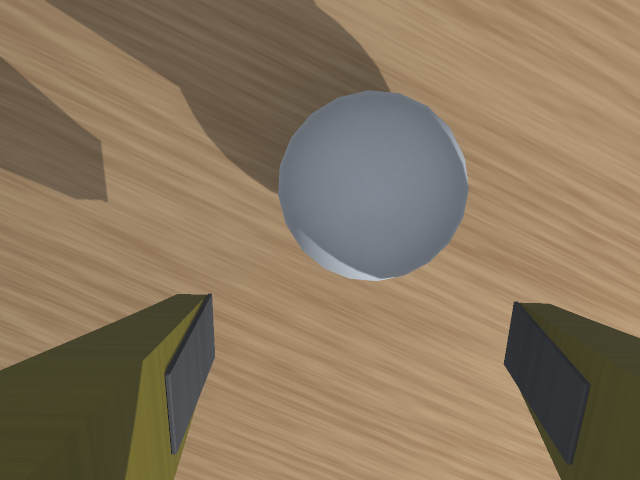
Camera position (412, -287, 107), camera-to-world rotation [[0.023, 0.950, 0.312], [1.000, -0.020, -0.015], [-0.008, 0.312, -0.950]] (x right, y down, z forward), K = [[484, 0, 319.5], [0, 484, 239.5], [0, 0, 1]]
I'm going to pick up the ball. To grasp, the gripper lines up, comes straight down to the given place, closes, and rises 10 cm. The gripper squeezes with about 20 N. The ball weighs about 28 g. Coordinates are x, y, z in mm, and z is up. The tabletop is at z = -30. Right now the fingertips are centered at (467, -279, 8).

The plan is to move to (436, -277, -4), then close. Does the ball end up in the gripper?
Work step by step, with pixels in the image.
Open fingertips: (221, 183) and (513, 191)
Their height above the table: 26 mm
Way in: clear.
The fingers overlap it by 19 mm from their tips.
Width at the pads: 43 mm
Once gripped, the pads press on it about 10° from head-on.
Weight: about 28 g
Center of mass: (371, 187), 1 mm horizontally from the middle of where it's gripped
The pads can hold that.
Answer: Yes
